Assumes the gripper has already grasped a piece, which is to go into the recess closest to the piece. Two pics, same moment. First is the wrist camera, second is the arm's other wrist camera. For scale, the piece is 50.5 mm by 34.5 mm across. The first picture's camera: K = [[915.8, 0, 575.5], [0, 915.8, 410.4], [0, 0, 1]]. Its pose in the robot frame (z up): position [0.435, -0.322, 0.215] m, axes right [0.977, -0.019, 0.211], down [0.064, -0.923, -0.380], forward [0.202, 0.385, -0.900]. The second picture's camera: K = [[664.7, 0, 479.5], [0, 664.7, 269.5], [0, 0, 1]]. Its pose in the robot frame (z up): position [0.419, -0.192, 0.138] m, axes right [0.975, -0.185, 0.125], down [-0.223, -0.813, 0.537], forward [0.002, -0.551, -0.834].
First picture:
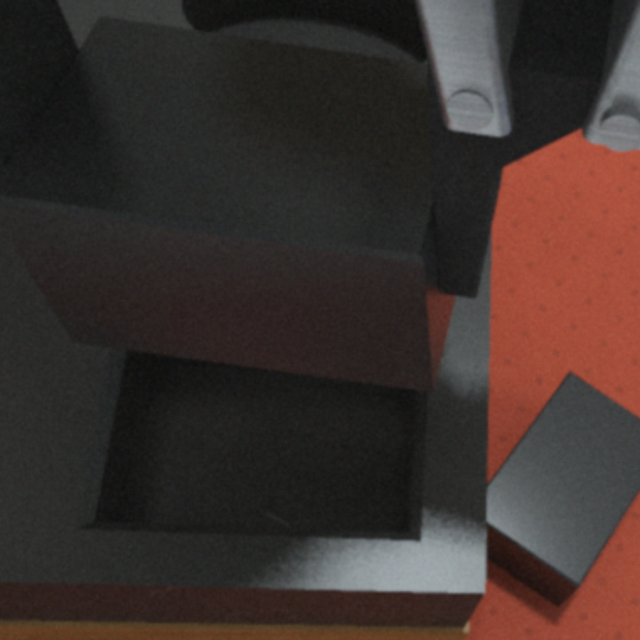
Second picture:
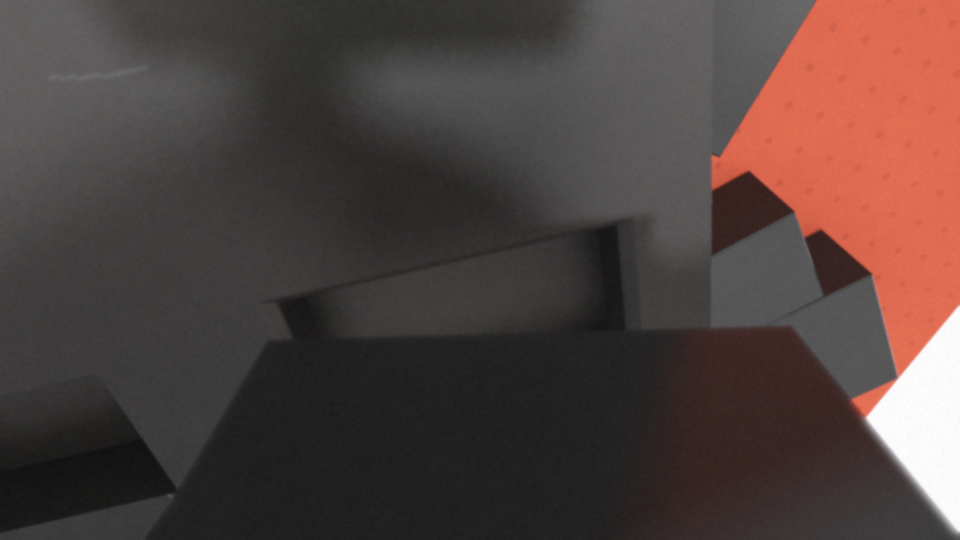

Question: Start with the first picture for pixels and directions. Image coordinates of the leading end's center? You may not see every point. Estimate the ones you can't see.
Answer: (288, 276)

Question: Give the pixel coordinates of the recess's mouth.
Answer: (267, 426)

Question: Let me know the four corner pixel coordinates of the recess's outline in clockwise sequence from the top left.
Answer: (127, 325), (419, 348), (409, 529), (91, 517)

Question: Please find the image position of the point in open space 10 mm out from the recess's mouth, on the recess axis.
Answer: (261, 404)

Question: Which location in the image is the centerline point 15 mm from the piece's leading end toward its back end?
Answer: (269, 204)

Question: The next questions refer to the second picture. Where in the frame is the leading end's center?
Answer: (527, 467)

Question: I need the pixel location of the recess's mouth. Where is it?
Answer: (471, 361)

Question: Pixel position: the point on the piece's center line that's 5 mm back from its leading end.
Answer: (530, 501)

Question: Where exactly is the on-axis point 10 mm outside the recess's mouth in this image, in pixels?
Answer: (479, 405)

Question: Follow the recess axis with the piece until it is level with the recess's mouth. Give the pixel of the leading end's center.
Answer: (487, 296)

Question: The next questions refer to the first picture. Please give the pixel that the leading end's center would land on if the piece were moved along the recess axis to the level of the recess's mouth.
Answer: (301, 368)

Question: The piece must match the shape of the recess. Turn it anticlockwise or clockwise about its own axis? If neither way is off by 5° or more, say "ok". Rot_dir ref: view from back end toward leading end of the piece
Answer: Anticlockwise

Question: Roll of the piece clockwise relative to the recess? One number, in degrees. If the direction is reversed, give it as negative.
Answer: 9

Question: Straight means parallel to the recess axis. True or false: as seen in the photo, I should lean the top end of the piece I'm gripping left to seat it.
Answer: False

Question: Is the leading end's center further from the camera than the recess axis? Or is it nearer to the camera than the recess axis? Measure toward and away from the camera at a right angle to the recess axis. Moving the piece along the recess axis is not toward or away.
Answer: Further

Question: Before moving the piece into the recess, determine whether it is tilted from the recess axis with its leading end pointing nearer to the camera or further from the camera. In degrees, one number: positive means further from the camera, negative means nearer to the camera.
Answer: -11

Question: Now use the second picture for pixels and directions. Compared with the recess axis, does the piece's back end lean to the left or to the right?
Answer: Left

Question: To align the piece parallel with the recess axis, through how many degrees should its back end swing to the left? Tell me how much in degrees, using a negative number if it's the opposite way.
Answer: -7
